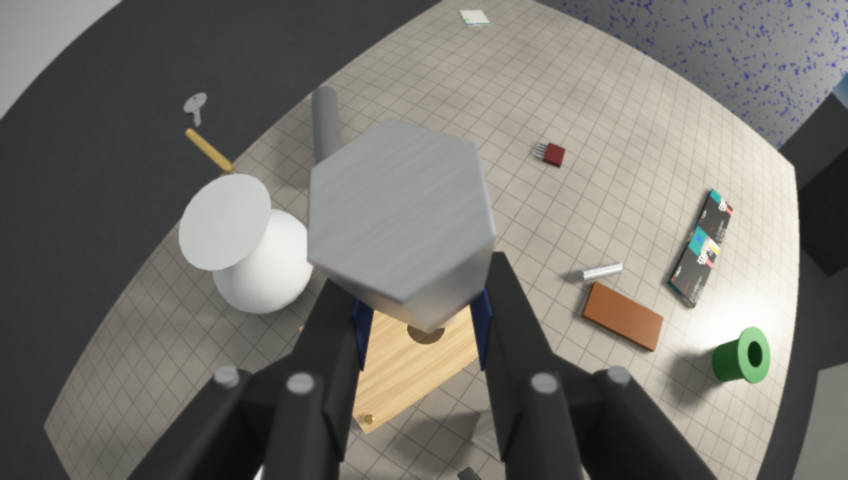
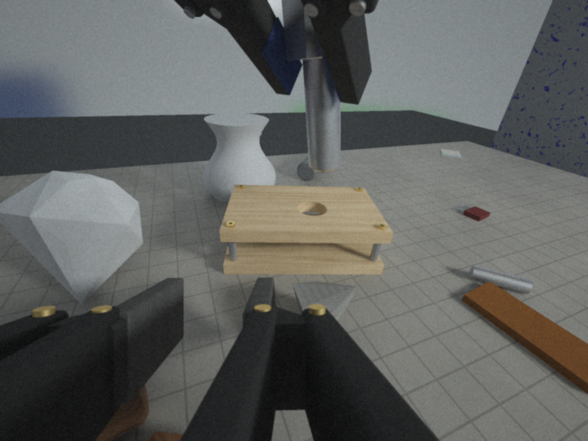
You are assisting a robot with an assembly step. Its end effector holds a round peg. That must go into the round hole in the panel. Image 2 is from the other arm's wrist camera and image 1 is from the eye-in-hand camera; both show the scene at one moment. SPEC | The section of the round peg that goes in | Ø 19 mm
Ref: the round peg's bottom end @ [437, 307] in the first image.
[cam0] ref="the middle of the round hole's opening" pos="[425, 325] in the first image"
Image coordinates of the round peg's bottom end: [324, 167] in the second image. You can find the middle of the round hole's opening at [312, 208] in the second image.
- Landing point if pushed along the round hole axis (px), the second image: [320, 209]
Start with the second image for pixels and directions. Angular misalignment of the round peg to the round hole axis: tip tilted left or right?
Right
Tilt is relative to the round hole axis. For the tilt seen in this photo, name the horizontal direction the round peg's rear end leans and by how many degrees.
Left, 8°
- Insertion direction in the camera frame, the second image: [-0.05, 0.85, 0.52]
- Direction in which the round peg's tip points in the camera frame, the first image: [0.11, 0.34, 0.94]
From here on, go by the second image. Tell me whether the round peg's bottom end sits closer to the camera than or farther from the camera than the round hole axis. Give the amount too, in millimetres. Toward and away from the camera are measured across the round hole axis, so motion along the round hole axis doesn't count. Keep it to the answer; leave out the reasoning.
0.4 mm closer
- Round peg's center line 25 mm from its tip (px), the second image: [323, 125]
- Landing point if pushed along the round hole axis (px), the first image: [435, 321]
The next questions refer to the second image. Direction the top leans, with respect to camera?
Toward the camera.
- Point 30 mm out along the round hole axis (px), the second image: [316, 165]
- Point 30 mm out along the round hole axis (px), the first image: [426, 311]
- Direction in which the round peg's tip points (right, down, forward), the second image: [0.09, 0.85, 0.53]
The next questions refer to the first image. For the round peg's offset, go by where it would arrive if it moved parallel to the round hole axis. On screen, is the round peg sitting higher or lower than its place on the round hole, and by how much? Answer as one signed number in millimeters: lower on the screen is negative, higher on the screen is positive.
+1.9 mm
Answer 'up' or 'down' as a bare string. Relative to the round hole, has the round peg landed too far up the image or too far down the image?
up
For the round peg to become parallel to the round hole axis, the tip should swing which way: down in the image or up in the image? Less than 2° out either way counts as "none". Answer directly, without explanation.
Down
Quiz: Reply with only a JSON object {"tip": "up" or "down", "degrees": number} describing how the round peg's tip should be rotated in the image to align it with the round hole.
{"tip": "down", "degrees": 5}
